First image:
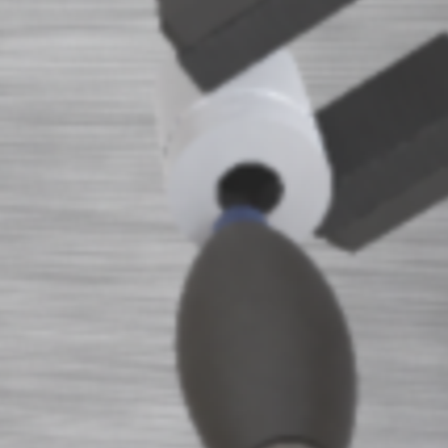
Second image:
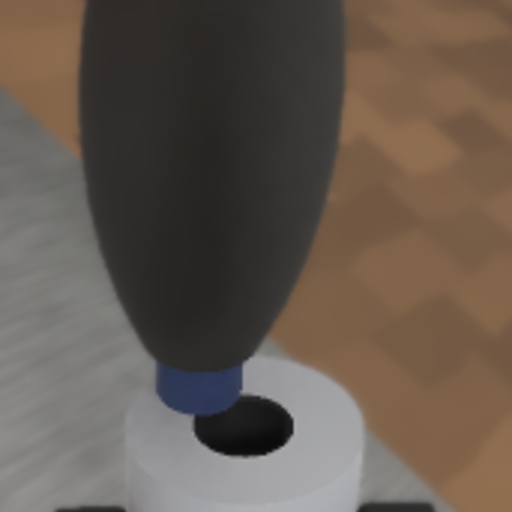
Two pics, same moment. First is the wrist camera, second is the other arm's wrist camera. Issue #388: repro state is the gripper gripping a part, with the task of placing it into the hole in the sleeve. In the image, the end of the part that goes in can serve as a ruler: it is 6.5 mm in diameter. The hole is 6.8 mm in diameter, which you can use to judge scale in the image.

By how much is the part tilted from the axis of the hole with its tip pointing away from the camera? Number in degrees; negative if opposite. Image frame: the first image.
1

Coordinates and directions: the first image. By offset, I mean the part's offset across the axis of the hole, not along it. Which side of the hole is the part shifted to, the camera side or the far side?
The far side, 4.3 mm.

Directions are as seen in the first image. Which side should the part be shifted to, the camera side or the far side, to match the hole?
The camera side, 4.3 mm.

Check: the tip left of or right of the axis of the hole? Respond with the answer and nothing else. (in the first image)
left
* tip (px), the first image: (240, 231)
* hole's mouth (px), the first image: (249, 191)
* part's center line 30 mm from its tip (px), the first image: (271, 396)
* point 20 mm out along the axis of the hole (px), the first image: (273, 296)
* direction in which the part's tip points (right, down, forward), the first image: [0.01, -0.43, 0.90]
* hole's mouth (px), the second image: (243, 425)
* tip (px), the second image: (198, 390)
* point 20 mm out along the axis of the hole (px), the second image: (250, 187)
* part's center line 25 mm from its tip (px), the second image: (210, 83)
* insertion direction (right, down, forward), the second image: [0.07, 0.75, 0.66]
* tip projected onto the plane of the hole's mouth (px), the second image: (198, 397)
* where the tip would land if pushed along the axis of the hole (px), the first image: (239, 227)
